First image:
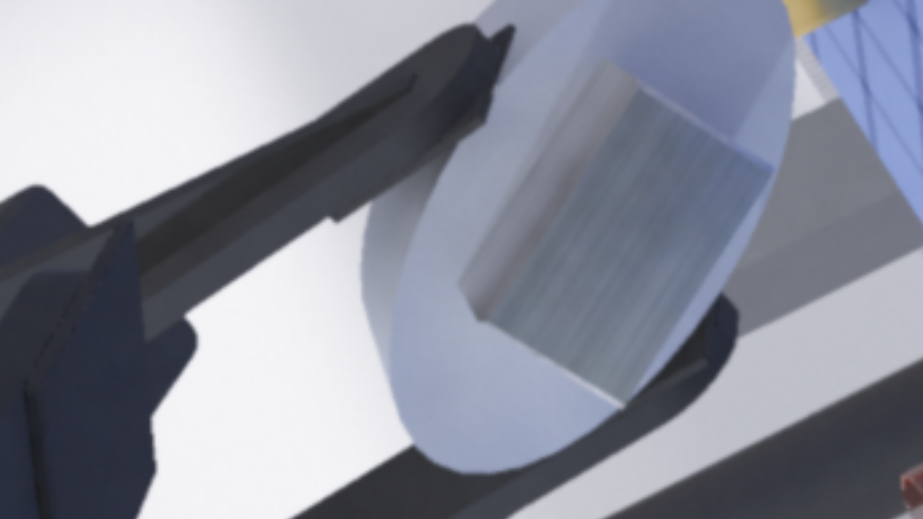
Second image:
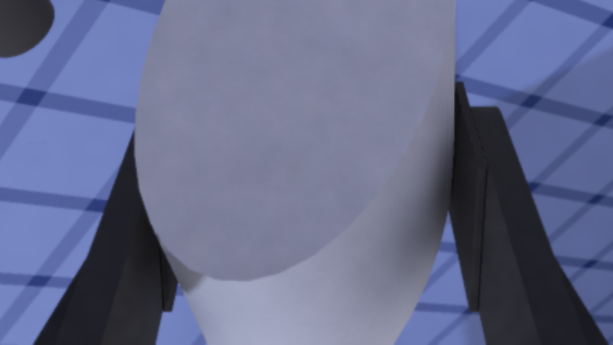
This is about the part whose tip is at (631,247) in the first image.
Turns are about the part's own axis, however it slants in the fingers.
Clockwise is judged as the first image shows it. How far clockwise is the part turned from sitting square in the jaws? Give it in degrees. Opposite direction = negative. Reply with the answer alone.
-14.1

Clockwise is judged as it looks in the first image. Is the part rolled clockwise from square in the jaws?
no

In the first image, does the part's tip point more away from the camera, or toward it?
toward

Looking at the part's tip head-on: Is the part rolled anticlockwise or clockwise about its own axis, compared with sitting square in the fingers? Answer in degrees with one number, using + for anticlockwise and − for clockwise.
+14.1
